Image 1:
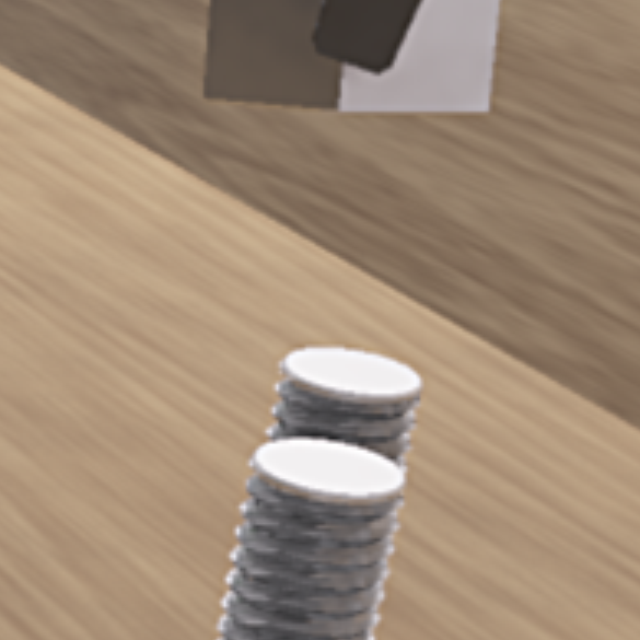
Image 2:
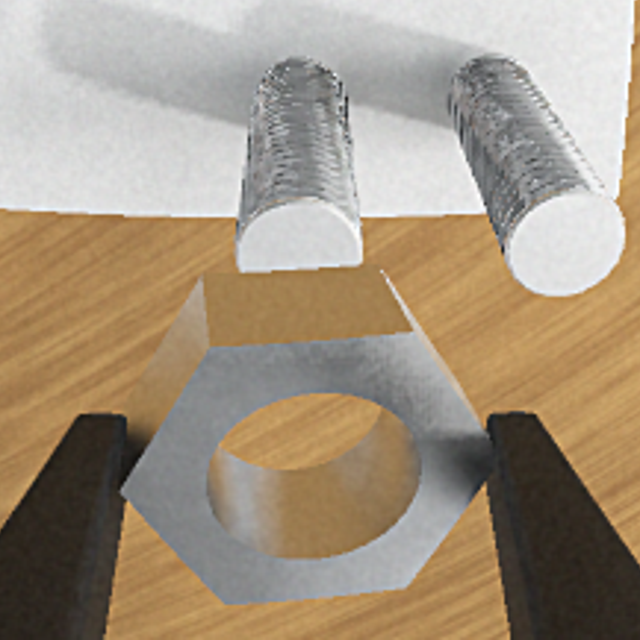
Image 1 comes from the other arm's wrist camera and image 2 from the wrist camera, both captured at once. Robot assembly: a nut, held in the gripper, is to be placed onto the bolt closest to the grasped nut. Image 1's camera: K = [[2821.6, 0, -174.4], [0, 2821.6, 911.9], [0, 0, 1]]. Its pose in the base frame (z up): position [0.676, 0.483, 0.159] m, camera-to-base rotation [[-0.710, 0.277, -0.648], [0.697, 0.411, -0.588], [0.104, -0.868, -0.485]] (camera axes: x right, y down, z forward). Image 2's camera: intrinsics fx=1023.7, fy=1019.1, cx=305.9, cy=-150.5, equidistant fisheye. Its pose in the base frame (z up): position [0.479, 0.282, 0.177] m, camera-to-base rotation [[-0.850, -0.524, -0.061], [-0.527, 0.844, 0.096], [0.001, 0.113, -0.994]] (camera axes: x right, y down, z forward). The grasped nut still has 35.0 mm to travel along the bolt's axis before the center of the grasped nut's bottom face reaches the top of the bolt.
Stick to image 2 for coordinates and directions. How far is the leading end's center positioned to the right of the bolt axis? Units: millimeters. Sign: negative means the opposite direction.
0
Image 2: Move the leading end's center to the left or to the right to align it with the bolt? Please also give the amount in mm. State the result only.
0 mm
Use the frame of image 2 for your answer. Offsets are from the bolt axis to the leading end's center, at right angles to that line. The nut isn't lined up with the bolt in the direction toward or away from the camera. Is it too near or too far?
Too near
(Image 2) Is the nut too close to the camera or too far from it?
Too close
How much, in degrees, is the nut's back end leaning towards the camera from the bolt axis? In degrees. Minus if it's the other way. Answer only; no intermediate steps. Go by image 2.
+6
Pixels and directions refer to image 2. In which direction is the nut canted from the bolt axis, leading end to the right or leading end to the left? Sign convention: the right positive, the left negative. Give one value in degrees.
-8
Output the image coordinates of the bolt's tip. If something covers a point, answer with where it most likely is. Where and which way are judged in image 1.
(329, 466)
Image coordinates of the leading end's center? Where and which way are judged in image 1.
(347, 103)
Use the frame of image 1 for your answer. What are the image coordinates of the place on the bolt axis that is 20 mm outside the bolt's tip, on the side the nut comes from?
(369, 268)
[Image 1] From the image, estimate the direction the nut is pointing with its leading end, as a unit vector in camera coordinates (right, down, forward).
[-0.03, 0.94, 0.34]
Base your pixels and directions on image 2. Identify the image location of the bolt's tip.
(298, 256)
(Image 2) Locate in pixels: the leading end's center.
(292, 395)
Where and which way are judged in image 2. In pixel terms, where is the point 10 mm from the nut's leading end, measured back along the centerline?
(308, 456)
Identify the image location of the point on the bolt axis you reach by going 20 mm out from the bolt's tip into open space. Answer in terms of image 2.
(297, 348)
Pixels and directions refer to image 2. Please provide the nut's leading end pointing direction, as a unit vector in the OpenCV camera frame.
[-0.14, 0.00, 0.99]
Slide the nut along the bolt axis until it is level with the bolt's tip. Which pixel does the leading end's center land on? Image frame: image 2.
(296, 220)
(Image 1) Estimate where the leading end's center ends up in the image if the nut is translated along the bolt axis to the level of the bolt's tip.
(279, 458)
